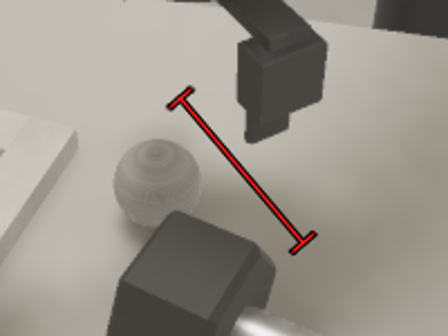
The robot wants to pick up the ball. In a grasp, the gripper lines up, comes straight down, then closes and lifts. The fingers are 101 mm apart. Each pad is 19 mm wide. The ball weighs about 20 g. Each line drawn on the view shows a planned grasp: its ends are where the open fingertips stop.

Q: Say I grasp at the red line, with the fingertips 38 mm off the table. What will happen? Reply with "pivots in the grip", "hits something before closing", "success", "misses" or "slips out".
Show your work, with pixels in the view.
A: Open fingertips: (180, 98) and (303, 243)
Way in: clear.
Between the pads: nothing. They close 9 mm to the side of it.
Answer: misses
